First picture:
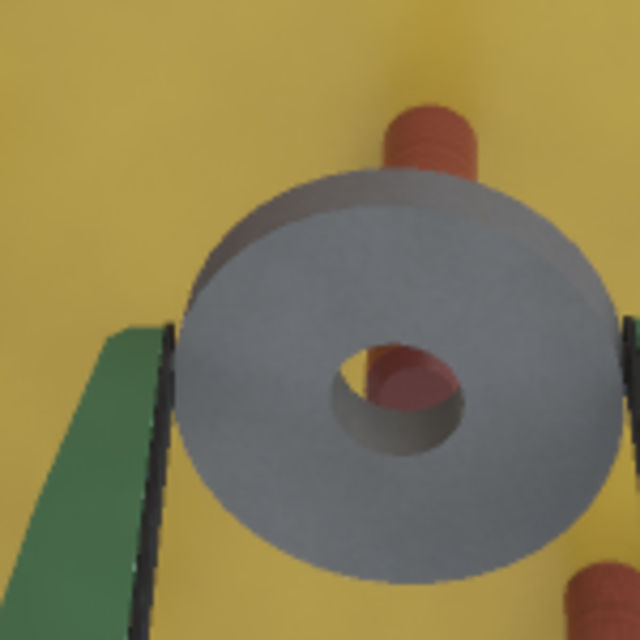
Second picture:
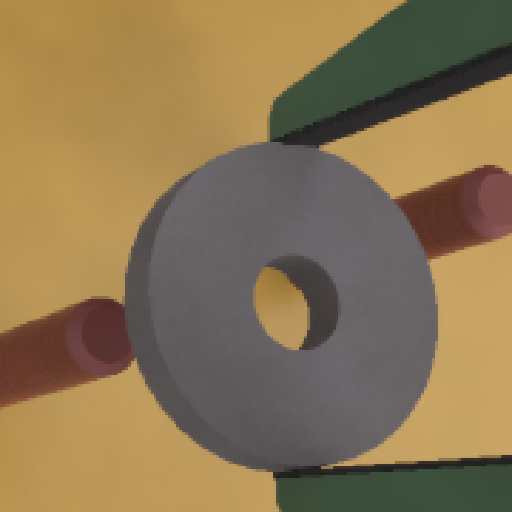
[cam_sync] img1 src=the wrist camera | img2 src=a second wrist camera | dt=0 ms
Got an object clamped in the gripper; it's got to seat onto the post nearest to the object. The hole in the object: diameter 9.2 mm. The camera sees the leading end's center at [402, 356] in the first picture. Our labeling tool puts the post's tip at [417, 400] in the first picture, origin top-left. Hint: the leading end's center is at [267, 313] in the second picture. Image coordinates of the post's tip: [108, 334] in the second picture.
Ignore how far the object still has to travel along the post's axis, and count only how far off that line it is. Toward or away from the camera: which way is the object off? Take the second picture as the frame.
Away from the camera

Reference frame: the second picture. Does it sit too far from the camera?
Yes.

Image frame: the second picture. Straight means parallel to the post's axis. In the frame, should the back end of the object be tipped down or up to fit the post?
down

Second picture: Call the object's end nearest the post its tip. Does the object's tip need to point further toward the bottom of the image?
No
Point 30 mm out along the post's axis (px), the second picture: [282, 275]
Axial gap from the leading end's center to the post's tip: 10 mm
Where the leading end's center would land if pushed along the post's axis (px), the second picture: [210, 331]
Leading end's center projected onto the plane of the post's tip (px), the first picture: [407, 269]

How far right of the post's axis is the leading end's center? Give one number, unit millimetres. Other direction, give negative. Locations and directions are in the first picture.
-1
